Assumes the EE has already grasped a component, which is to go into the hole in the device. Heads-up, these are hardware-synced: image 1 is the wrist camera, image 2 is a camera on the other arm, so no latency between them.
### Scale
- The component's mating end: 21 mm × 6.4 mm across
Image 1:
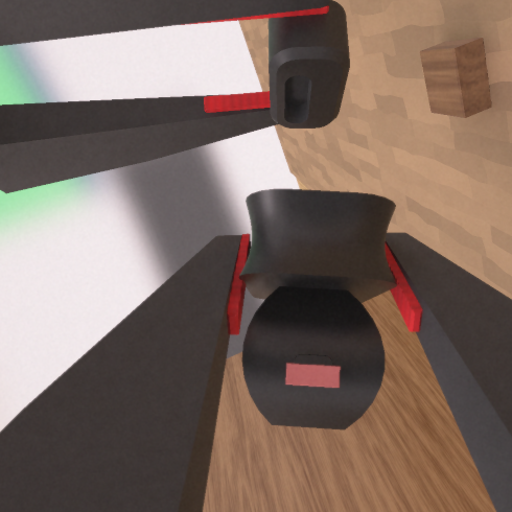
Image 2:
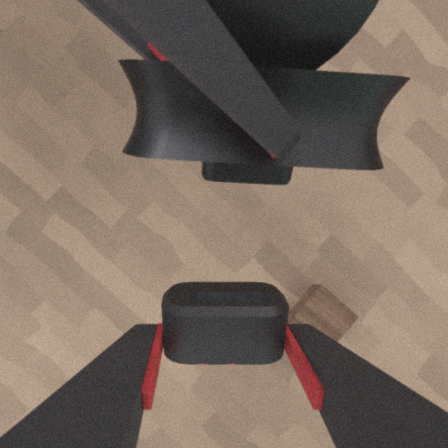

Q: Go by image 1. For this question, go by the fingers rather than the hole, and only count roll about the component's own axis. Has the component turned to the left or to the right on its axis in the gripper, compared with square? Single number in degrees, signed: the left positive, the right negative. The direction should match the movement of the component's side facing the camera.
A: 0
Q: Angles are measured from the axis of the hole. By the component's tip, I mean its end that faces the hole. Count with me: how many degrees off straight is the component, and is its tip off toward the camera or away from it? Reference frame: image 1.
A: 3 degrees, toward the camera.
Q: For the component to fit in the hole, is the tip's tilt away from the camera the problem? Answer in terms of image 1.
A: No
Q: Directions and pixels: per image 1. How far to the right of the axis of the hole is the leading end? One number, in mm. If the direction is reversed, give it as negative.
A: 3
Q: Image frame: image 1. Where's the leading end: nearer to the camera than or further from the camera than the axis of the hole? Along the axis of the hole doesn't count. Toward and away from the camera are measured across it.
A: Further
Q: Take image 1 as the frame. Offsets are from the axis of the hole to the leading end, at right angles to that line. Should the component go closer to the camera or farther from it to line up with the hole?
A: Closer
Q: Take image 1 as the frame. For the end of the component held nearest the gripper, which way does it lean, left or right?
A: left
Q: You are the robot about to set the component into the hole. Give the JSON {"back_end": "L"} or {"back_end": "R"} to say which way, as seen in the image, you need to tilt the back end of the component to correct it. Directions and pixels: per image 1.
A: {"back_end": "R"}
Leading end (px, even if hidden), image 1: (314, 205)
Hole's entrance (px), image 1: (297, 101)
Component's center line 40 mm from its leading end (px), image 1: (307, 377)
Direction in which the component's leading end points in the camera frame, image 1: [0.06, -0.96, 0.28]
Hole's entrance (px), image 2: (230, 297)
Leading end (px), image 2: (245, 180)
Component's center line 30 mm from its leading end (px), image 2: (264, 18)
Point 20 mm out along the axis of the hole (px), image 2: (234, 220)
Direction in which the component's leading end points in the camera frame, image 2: [-0.05, 0.86, 0.51]
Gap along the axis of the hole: 29 mm
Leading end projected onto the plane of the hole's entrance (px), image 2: (239, 291)
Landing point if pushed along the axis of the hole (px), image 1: (310, 107)
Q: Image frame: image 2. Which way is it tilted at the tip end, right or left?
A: left
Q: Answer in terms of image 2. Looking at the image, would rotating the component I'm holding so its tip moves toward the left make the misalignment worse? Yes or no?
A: Yes
